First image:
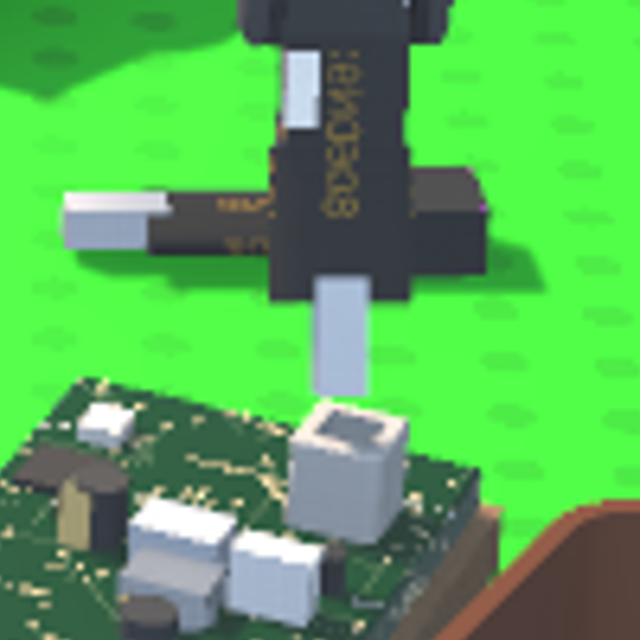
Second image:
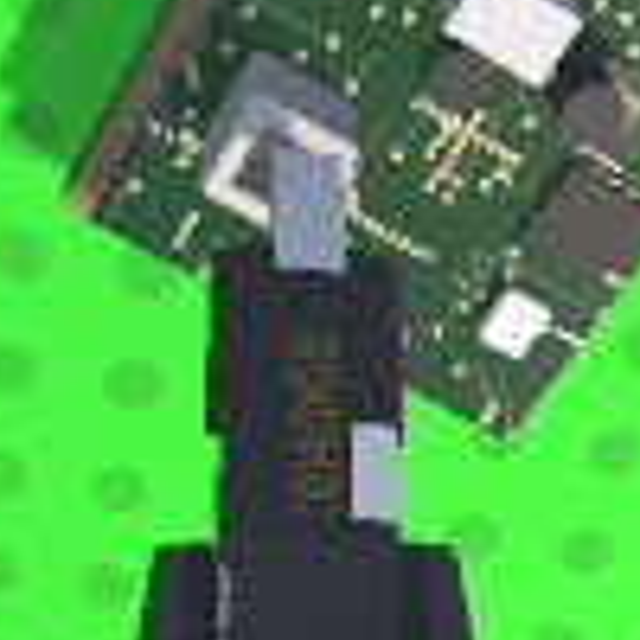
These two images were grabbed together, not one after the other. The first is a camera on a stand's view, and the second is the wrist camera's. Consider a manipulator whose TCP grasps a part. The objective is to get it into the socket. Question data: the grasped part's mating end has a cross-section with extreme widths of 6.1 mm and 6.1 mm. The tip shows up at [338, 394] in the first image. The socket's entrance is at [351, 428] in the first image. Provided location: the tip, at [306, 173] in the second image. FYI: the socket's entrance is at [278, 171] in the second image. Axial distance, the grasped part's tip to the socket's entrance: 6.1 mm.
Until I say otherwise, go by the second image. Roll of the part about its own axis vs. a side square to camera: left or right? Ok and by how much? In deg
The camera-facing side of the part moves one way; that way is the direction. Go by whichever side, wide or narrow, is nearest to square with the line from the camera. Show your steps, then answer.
Across its tip, its midline runs from [273, 170] to [339, 176]
Square to the camera, that would run from [273, 173] to [339, 173]
So it's rolled about 6° right
Answer: right, 6°
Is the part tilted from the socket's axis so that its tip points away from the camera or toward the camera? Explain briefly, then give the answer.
Tip at [306, 173]
30 mm back along its center line: [304, 438]
If it were straight, that would be at [313, 326]
The difference has a component of 126.4 px away from the camera
At about 10.69 px/mm, that's 126.4 / 10.69 = 11.8 mm
Its back end leans asin(11.8 / 30) = 23° that way, so its tip points toward the camera
Answer: toward
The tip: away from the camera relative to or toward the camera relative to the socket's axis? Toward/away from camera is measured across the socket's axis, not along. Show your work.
The second image: tip at [306, 173], socket at [278, 171]
The first image: tip at [338, 394], socket at [351, 428]
Let g be the gap along the axis, d the offset away from the second image's camera, and s the offset to the right in the second image
s ≈ 2.6 mm
In the second image it looks 0.2 mm out along the axis: 0.39 g + 0.92 d - 0.02 s = 0.2
In the first image it looks 3.9 mm out along the axis: 0.88 g + 0.46 d - 0.13 s = 3.9
Solving: g = 6.0 mm, d = -2.3 mm
Answer: toward
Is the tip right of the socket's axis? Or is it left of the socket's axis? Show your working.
Tip at [306, 173], socket at [278, 171]
Gap along the axis ≈ 6.1 mm
Pushed straight in, it lands at [305, 147]
Its miss has a component of 27.3 px right
Scale that way ≈ 10.48 px/mm
Offset = 27.3 / 10.48 = 2.6 mm
Answer: right
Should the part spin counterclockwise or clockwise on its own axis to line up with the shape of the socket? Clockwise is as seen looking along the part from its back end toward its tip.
clockwise
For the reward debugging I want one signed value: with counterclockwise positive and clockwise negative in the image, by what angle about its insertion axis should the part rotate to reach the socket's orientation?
-24°
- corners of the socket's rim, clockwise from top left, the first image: [332, 409], [388, 422], [369, 447], [313, 434]
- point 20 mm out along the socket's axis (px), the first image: [365, 280]
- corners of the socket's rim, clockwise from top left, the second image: [265, 123], [328, 159], [291, 218], [228, 184]
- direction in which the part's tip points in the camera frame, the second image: [0.01, -0.86, 0.50]
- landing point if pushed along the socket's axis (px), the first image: [334, 438]
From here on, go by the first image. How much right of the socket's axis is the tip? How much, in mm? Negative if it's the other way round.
-1.9
